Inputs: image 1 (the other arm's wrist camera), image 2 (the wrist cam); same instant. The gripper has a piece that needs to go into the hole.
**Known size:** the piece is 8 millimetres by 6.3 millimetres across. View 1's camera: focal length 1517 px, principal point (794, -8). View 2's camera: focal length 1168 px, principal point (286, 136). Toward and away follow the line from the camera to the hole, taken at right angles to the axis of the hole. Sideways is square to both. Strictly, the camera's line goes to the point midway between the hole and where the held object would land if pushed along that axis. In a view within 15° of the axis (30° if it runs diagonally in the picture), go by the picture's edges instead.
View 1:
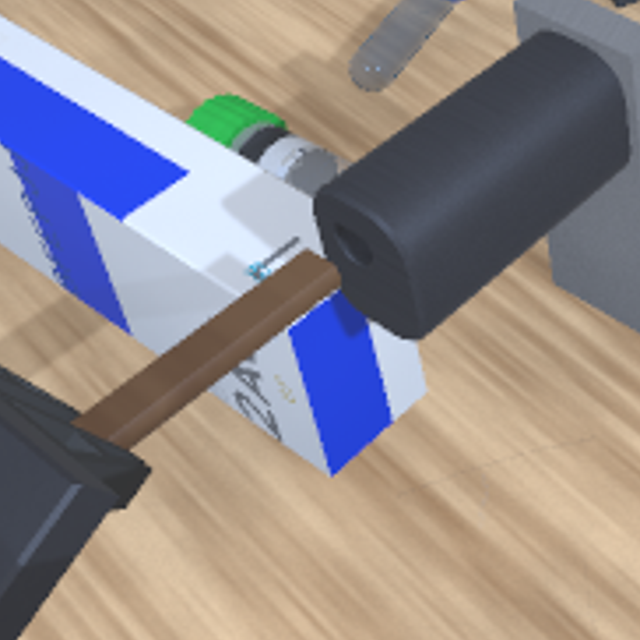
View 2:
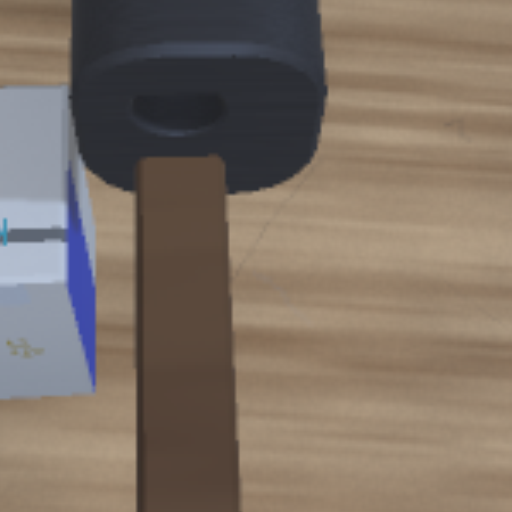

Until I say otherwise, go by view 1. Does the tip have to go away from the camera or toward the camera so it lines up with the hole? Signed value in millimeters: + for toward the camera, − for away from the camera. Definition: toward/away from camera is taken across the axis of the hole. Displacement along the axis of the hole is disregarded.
0.0
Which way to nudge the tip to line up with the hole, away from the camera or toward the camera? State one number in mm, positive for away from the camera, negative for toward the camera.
0.0
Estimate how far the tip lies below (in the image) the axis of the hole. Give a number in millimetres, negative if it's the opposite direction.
0.0
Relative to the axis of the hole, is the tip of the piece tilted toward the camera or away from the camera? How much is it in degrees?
0 deg
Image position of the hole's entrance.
(352, 244)
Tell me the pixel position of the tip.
(323, 266)
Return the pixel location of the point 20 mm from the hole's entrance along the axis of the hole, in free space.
(249, 322)
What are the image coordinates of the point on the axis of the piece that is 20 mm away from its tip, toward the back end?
(216, 347)
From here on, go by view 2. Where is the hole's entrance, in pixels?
(178, 111)
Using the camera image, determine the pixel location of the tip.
(180, 169)
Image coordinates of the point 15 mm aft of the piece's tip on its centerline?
(184, 329)
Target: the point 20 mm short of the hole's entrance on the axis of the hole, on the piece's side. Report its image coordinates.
(183, 318)
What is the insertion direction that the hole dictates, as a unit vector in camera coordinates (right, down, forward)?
[-0.07, -0.87, 0.48]
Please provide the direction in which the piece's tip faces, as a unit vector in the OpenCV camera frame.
[-0.07, -0.87, 0.49]
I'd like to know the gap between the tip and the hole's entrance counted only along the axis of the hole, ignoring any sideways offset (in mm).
6.0
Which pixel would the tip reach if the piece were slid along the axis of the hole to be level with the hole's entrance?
(178, 111)
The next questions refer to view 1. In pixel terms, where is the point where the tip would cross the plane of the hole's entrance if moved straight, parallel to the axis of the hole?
(353, 244)
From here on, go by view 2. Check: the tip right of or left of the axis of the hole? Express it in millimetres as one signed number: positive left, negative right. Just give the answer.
0.0
